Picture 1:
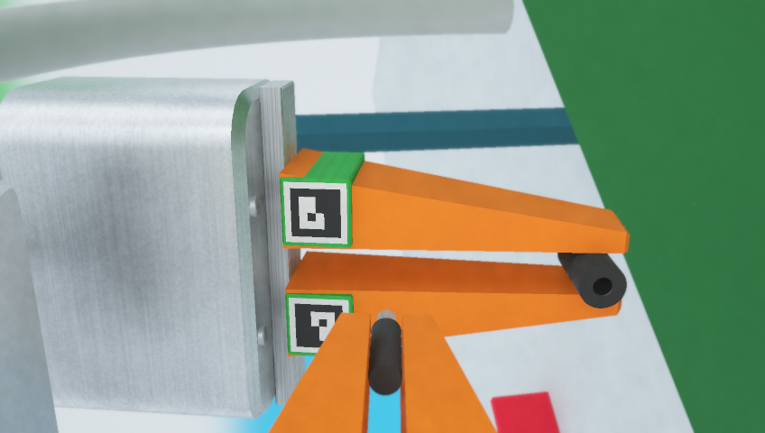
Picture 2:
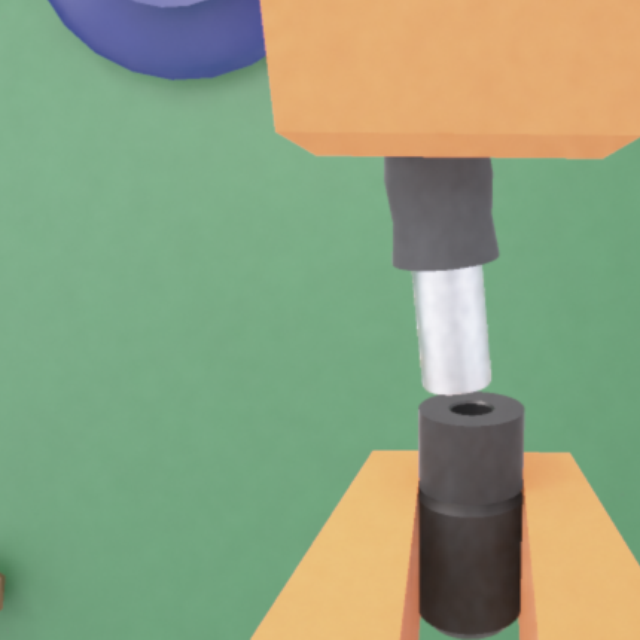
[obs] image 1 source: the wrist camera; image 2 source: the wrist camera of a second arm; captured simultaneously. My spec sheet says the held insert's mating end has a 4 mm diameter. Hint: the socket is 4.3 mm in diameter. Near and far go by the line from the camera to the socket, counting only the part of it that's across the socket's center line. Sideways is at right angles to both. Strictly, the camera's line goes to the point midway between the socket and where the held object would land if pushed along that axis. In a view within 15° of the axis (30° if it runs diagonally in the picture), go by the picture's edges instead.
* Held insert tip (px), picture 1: (386, 318)
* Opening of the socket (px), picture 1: (603, 286)
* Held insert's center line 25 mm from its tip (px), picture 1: (385, 371)
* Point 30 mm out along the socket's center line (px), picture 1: (647, 350)
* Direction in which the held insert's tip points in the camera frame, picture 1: [0.01, -0.22, 0.97]
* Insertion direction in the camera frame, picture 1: [0.01, -0.31, 0.95]
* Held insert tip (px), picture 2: (457, 384)
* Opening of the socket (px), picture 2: (471, 407)
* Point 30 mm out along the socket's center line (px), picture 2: (474, 115)
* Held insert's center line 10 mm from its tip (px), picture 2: (441, 213)
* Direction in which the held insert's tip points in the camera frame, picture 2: [0.08, 0.97, 0.22]
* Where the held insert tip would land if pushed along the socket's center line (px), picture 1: (387, 282)

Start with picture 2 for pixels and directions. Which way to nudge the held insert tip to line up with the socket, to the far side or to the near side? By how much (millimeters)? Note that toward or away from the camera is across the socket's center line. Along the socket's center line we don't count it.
Far side, 50 mm

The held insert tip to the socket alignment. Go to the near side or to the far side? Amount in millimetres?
Far side, 50 mm

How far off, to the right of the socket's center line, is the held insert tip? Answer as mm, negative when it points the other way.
-1

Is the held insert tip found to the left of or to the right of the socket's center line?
Left

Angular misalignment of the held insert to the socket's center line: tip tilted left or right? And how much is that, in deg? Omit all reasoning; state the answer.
Right, 5 degrees
